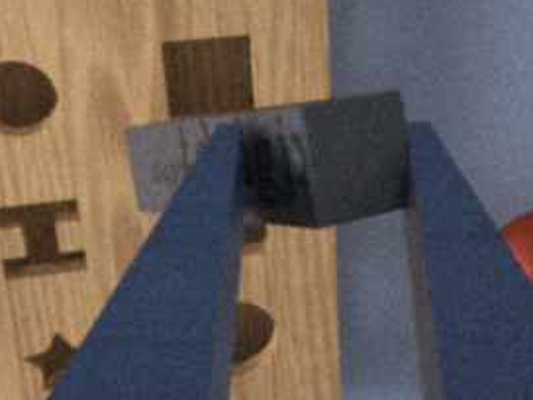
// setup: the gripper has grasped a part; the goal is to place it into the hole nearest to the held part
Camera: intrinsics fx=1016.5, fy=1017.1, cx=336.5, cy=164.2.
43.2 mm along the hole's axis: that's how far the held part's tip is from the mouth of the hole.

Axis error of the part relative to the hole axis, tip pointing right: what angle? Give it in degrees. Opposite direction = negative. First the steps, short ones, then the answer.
Tip at [170, 162]
50 mm back along its center line: [284, 159]
If it were straight, that would be at [185, 296]
The difference has a component of 121.1 px right
At about 6.46 px/mm, that's 121.1 / 6.46 = 18.7 mm
Its rear end leans asin(18.7 / 50) = 22° that way, so its tip points left
=> -22
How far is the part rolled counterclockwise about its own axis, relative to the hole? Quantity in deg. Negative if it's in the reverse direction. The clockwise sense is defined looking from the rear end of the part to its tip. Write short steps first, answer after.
Across its tip, its midline runs from [163, 123] to [176, 201]
Matched to the hole, that would run from [162, 123] to [177, 201]
So it's rolled about 1° clockwise
=> -1
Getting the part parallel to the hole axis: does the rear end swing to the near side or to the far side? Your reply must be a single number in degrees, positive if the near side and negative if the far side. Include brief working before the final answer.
Tip at [170, 162]
50 mm back along its center line: [284, 159]
If it were straight, that would be at [185, 296]
The difference has a component of 95.6 px to the near side
At about 5.63 px/mm, that's 95.6 / 5.63 = 17.0 mm
Its rear end leans asin(17.0 / 50) = 20° that way, so its tip points to the far side
=> -20
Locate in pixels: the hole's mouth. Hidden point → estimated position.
[210, 81]
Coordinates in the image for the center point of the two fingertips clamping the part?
[324, 158]
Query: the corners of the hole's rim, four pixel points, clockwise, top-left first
[160, 42], [252, 34], [258, 117], [170, 126]
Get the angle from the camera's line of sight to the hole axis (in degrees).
21
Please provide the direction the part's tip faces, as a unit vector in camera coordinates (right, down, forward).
[-0.50, 0.01, 0.87]
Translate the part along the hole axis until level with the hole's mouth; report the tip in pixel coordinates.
[161, 86]
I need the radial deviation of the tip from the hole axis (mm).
11.7
